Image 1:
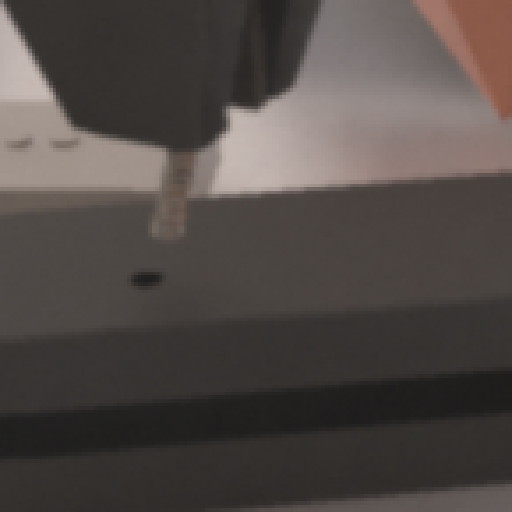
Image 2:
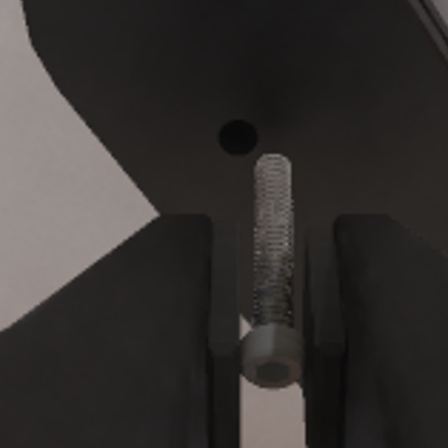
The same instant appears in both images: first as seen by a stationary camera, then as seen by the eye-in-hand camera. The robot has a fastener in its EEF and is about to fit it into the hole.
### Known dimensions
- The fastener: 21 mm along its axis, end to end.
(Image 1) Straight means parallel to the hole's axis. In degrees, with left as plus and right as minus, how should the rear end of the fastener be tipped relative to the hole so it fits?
+13°
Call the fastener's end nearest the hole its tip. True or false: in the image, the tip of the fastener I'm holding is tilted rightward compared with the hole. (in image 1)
False
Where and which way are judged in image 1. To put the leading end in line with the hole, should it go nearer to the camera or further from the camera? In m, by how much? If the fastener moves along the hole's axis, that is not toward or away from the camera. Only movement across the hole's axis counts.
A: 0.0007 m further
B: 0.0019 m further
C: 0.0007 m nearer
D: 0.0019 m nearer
D
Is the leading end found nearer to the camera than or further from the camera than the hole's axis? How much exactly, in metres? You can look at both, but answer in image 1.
further, 0.0019 m
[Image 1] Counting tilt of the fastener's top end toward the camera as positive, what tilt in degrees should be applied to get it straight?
-11°
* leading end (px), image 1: (166, 232)
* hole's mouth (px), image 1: (147, 279)
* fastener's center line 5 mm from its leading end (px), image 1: (174, 191)
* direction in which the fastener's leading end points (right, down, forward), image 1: [-0.27, 0.81, 0.52]
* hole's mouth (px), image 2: (238, 138)
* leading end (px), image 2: (273, 165)
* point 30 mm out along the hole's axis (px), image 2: (233, 344)
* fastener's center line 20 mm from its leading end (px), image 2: (273, 361)
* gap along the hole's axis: 0.0038 m
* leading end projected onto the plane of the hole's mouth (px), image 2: (272, 145)
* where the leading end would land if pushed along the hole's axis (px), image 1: (170, 267)
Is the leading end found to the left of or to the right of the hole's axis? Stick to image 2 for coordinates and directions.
right
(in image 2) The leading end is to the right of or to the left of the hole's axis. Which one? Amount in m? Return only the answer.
right, 0.0029 m
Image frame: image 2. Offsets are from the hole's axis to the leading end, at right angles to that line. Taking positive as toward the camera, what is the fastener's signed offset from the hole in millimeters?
-0.7 mm
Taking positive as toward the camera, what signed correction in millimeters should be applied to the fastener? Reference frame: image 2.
+0.7 mm
